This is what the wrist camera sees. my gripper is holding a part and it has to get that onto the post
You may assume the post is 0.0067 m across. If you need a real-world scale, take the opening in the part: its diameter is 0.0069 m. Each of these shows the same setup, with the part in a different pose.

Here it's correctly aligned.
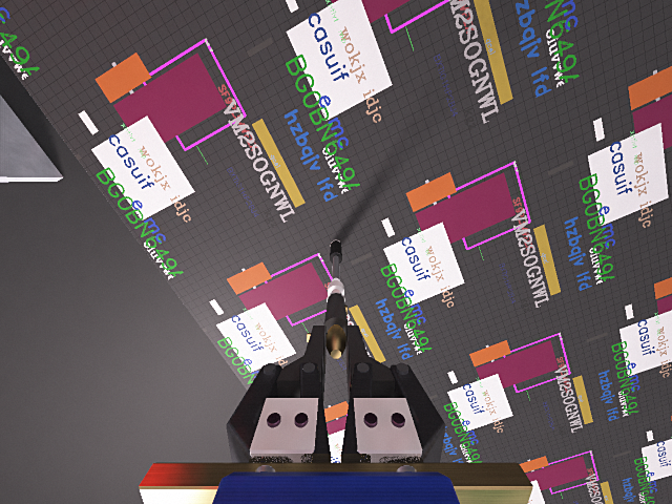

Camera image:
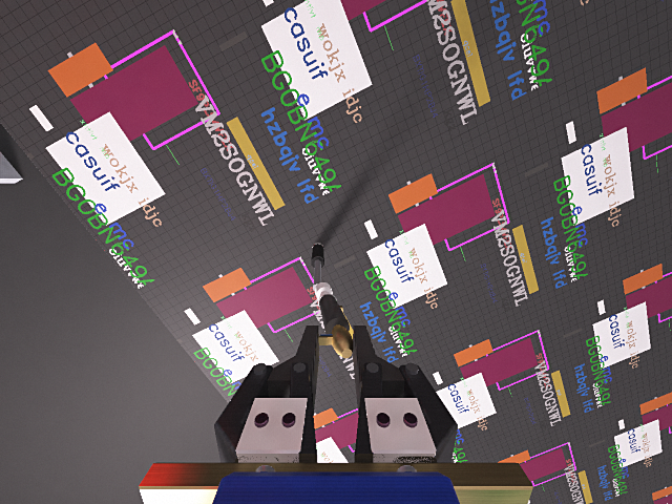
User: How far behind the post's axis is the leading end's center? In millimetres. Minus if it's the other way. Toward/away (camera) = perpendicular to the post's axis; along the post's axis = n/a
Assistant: 0.1
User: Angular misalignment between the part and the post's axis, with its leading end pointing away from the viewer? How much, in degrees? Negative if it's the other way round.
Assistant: 0.7
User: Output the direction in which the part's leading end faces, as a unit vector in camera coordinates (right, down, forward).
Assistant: [-0.20, -0.26, 0.94]
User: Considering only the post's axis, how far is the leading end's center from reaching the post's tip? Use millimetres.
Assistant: 2.9 mm

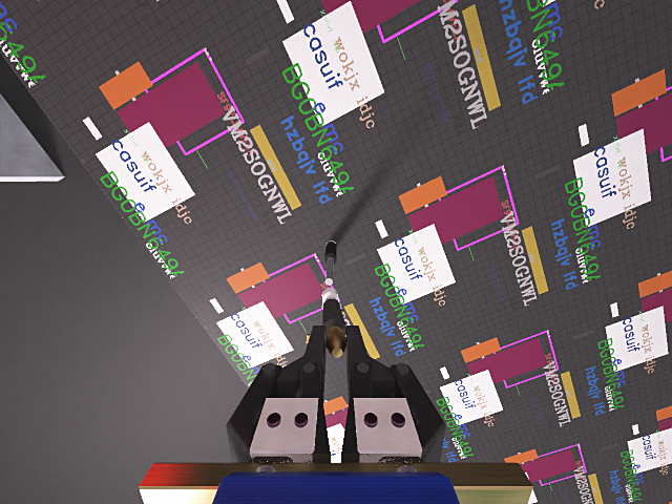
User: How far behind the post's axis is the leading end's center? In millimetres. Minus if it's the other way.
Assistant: 0.8
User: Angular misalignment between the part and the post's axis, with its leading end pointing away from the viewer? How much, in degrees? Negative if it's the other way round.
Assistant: 6.0
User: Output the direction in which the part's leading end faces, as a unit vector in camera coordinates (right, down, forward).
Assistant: [-0.07, -0.19, 0.98]
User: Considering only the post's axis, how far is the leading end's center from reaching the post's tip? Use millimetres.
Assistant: 23.5 mm
